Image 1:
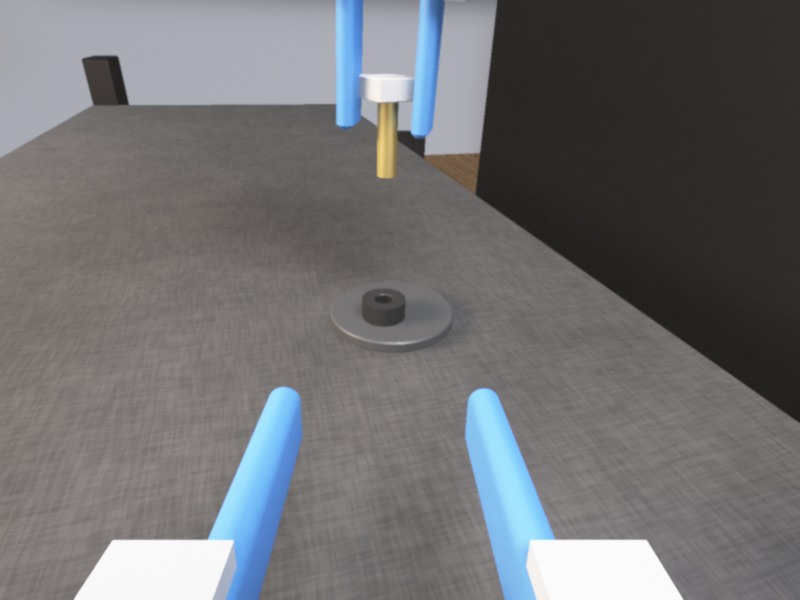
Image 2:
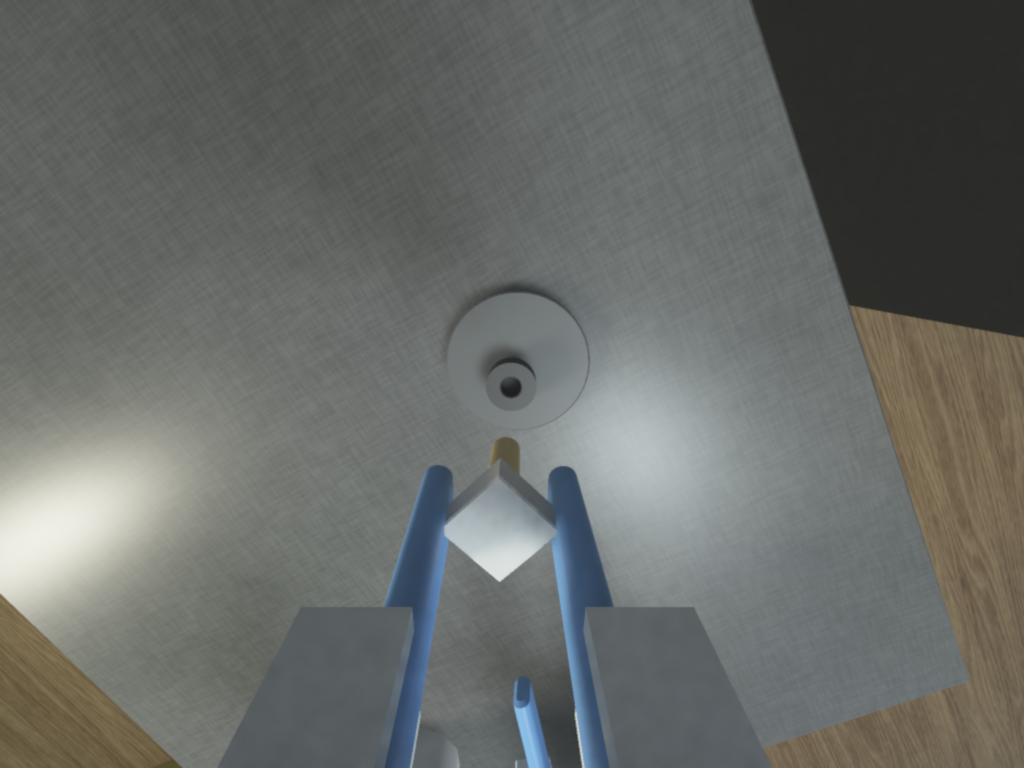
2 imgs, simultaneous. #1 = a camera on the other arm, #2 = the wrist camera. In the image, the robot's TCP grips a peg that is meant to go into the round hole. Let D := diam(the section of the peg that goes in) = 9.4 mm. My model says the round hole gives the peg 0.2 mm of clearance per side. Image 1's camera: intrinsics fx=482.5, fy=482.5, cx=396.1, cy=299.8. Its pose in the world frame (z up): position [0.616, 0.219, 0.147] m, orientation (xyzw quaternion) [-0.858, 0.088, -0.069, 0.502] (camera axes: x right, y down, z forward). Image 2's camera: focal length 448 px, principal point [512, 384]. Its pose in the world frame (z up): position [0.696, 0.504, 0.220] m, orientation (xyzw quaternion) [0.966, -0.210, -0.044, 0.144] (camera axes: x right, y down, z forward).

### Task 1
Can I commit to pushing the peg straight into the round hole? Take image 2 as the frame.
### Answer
Yes. It's lined up and straight, so guide it straight in.

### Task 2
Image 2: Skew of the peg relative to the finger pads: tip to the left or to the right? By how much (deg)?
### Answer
Right, 2 degrees

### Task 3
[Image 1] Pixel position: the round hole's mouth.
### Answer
[383, 298]

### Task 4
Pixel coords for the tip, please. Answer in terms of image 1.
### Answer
[386, 175]

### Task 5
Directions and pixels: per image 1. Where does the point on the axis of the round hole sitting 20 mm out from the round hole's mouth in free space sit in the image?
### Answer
[384, 265]

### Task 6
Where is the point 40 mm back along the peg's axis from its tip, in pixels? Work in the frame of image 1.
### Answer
[388, 85]

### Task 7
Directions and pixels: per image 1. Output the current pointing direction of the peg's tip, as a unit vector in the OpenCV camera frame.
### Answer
[-0.03, 0.87, 0.49]

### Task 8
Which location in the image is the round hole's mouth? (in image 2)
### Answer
[511, 387]

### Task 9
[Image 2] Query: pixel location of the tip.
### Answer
[505, 450]

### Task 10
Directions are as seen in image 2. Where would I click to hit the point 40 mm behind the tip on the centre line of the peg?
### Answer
[499, 522]

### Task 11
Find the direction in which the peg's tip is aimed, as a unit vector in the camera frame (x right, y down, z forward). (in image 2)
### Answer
[0.02, -0.30, 0.95]

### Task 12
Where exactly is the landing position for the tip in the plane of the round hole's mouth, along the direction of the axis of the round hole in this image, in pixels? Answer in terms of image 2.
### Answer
[511, 387]

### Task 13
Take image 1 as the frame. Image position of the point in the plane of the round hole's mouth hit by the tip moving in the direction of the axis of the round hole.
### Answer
[384, 298]
